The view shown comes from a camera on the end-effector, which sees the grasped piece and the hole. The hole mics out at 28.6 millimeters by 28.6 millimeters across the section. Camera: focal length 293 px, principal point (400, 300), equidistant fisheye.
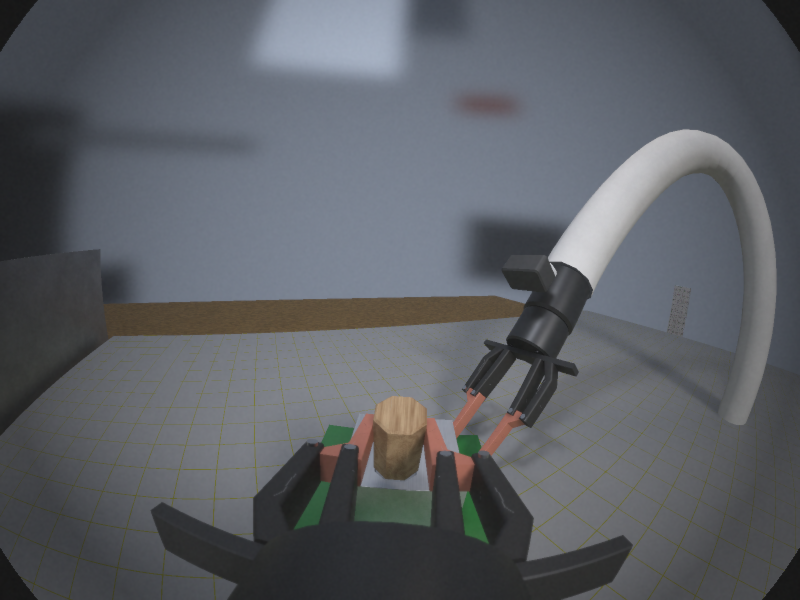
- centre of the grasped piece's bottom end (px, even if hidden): (396, 462)
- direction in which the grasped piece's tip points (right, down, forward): [-0.06, 0.91, 0.42]

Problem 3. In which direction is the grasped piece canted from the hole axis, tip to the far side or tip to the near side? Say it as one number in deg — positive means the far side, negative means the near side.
14.4

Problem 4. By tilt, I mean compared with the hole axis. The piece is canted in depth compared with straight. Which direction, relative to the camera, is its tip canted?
Away from the camera

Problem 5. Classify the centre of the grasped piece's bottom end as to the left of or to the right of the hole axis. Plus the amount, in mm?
left, 0.1 mm

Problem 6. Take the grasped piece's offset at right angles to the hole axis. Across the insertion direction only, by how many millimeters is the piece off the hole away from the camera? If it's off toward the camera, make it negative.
-17.7 mm
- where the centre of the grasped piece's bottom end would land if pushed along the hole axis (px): (394, 485)
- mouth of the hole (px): (396, 467)
